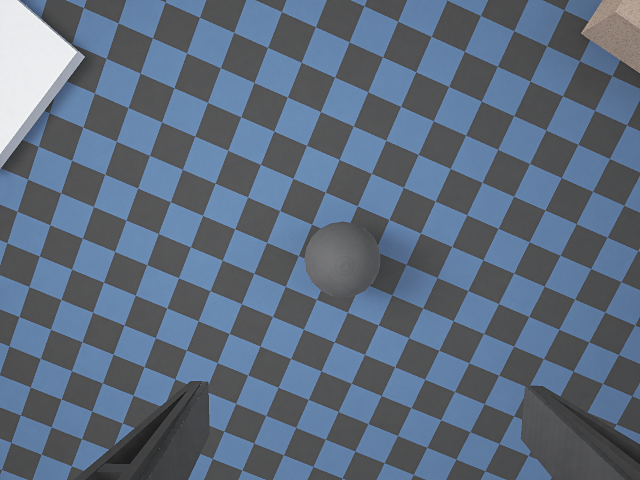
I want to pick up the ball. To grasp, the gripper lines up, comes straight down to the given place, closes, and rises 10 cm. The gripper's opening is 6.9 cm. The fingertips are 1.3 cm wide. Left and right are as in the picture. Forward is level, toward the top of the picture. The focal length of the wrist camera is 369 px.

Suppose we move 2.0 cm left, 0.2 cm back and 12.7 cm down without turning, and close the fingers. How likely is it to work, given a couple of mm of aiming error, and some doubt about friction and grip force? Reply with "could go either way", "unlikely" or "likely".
unlikely

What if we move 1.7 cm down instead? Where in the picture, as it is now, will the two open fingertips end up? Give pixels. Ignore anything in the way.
(228, 372) and (488, 375)

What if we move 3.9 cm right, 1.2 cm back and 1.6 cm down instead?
(375, 414) and (634, 418)
